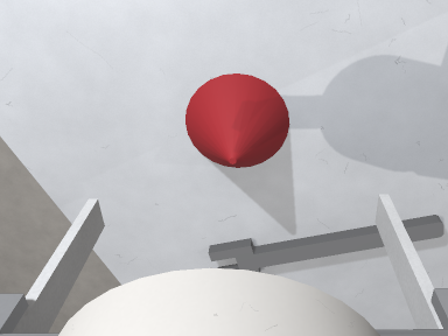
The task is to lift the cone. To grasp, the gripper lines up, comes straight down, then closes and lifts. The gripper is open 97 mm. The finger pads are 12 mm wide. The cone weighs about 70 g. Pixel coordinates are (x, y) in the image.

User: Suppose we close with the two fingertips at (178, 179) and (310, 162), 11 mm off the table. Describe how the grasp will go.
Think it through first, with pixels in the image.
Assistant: Way in: clear.
The fingers overlap it by 3 mm from their tips.
They only catch its edge, so the first finger pushes it aside.
Answer: A finger catches its edge, and pushes it aside.
